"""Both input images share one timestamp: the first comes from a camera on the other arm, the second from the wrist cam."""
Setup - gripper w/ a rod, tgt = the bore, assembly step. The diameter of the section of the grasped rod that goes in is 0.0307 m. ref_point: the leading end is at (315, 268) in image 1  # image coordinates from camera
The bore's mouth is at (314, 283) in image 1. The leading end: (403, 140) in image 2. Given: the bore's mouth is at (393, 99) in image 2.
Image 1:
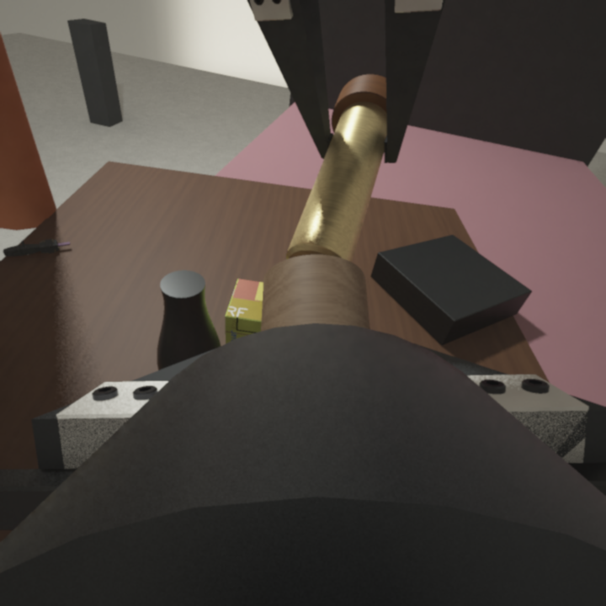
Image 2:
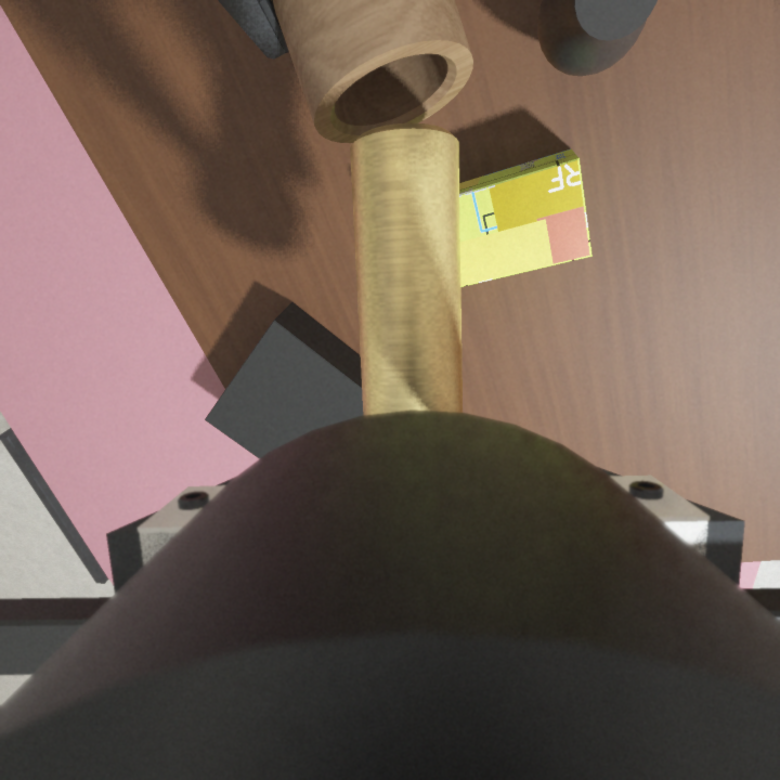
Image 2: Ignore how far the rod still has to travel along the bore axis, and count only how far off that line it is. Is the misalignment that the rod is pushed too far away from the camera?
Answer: Yes
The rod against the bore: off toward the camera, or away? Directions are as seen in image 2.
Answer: away
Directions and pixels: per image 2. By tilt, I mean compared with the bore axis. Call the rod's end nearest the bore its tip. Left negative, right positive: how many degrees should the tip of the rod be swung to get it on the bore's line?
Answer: -17°
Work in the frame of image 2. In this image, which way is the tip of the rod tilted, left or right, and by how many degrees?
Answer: Right, 17 degrees
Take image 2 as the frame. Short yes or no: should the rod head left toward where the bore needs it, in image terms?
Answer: No
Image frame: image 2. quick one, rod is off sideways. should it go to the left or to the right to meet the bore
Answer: to the right
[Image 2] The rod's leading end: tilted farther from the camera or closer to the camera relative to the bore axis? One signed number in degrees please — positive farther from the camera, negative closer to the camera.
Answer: -2
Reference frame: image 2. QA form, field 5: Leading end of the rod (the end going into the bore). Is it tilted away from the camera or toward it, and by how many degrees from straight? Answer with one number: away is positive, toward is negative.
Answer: -2°
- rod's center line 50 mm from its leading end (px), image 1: (341, 192)
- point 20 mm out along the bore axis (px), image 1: (313, 247)
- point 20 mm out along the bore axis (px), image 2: (416, 170)
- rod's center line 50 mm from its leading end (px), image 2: (409, 318)
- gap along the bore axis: 1.0 cm
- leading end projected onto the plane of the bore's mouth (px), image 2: (392, 104)
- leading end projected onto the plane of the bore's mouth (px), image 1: (316, 287)
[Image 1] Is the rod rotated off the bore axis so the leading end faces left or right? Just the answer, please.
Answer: left
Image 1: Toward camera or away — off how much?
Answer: 3 mm away from the camera.
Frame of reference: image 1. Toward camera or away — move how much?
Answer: 3 mm toward the camera.
